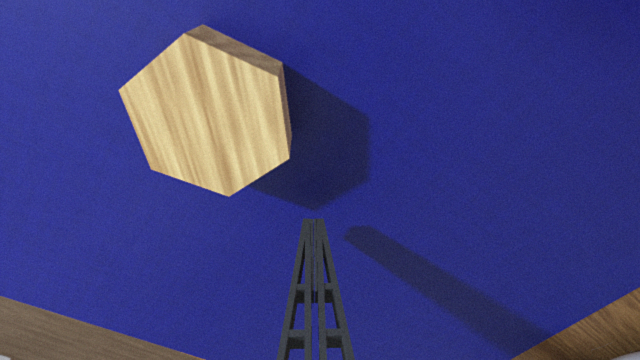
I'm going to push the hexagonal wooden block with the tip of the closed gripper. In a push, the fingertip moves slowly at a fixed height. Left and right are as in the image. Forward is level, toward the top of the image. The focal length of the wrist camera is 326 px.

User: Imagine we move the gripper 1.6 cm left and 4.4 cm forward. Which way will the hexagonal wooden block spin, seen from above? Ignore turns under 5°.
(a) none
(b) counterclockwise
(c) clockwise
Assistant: b
